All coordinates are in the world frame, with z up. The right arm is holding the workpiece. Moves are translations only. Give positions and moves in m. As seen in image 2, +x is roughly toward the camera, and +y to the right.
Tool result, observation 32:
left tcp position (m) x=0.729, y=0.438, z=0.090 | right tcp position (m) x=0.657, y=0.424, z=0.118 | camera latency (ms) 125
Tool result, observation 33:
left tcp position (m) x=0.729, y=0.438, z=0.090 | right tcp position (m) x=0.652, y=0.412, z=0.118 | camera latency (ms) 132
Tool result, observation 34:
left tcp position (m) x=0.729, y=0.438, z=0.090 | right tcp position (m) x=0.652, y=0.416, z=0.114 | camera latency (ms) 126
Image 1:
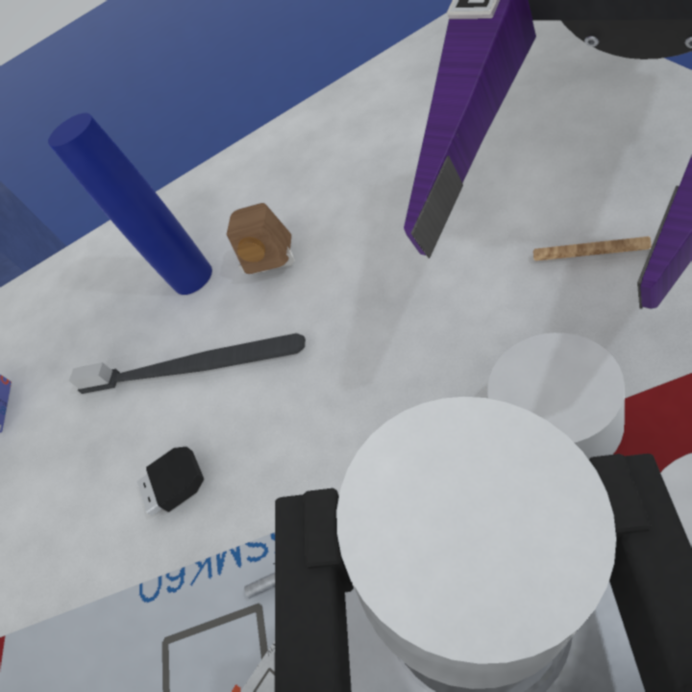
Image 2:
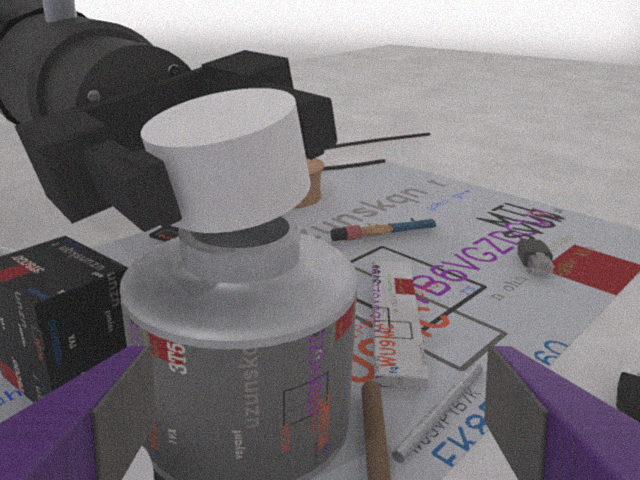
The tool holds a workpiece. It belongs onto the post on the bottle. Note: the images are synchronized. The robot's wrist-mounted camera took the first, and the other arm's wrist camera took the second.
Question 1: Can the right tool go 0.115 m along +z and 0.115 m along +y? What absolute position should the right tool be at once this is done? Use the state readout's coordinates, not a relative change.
x=0.652, y=0.531, z=0.229
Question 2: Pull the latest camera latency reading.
126 ms
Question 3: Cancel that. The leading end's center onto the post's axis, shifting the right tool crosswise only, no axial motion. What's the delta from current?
x=-0.005, y=-0.001, z=0.000
